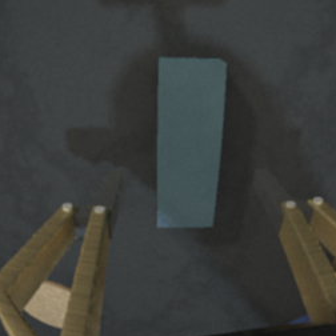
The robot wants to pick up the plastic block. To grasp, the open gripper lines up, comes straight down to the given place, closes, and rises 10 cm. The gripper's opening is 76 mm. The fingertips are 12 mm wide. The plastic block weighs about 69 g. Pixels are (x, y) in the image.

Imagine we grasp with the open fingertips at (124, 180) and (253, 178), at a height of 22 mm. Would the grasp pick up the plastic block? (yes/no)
no
